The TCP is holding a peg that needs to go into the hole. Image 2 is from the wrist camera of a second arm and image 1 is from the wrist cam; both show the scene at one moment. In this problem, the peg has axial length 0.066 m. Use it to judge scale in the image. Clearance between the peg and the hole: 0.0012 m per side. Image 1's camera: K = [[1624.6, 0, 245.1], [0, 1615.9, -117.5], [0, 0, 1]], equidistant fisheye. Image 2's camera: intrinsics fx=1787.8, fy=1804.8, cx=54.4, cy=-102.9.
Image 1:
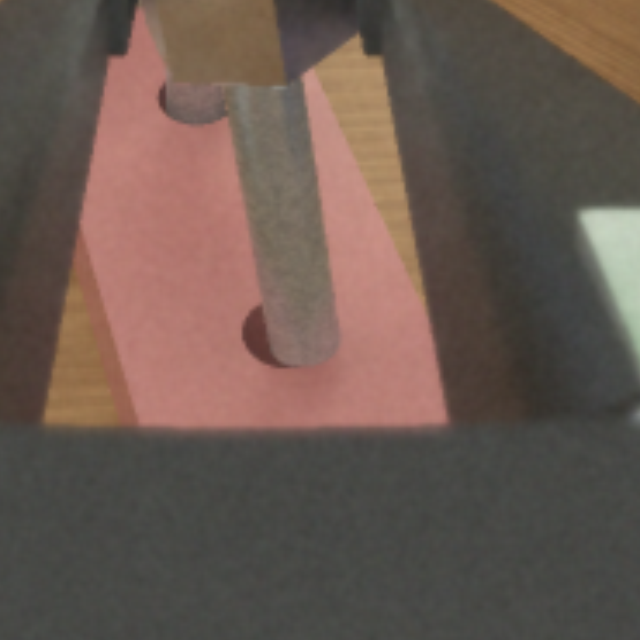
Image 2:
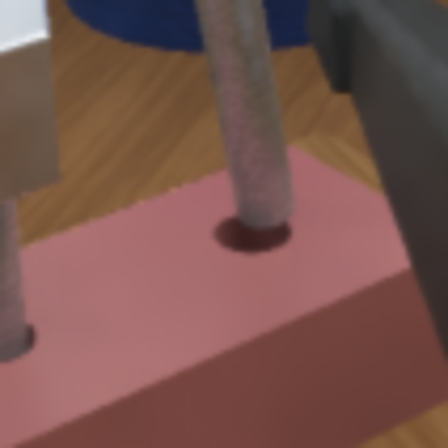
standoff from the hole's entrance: 0.22 cm
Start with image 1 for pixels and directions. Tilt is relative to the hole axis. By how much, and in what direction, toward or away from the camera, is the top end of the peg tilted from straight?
10° away from the camera
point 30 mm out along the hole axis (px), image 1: (292, 172)
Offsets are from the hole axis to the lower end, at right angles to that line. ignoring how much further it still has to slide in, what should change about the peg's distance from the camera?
make it farther
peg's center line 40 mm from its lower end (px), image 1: (261, 76)
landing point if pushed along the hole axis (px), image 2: (266, 221)
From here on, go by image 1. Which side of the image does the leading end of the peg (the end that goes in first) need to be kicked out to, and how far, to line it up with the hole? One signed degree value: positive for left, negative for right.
9°
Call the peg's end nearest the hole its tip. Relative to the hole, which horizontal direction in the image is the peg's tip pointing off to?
Right
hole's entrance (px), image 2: (252, 232)
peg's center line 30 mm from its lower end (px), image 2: (234, 35)
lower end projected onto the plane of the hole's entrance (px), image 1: (305, 352)
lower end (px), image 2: (266, 207)
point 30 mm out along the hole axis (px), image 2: (244, 36)
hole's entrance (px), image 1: (287, 332)
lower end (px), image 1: (305, 341)
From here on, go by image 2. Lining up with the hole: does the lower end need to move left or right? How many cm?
left, 0.21 cm
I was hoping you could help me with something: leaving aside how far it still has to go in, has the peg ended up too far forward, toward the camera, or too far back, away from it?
back
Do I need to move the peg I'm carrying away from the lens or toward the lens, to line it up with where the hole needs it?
I need to move it toward the lens.
